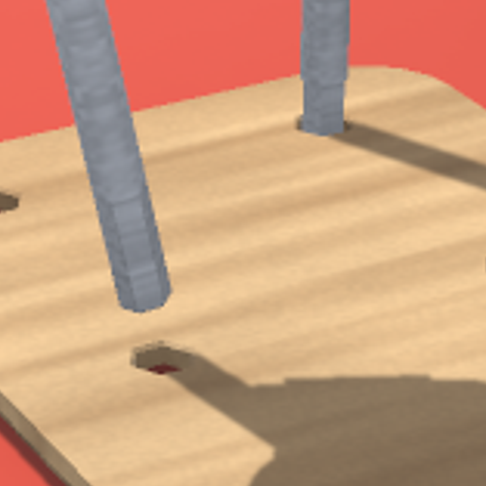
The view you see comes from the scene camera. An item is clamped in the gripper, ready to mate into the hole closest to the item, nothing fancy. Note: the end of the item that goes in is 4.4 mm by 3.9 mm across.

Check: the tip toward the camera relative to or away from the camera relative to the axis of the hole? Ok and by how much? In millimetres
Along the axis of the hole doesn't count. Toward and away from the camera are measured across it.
2 mm away
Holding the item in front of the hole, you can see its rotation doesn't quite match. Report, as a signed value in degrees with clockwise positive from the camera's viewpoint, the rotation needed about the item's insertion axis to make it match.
-14 degrees
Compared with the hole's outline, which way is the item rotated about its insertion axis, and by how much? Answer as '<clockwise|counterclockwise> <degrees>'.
clockwise 14
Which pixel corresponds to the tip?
[146, 302]
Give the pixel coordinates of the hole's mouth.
[162, 357]
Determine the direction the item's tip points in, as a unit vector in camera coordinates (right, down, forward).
[0.22, 0.81, 0.54]
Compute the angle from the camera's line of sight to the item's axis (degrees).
65
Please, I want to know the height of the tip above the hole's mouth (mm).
4
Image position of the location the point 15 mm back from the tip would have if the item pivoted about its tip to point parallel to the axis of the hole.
[144, 130]
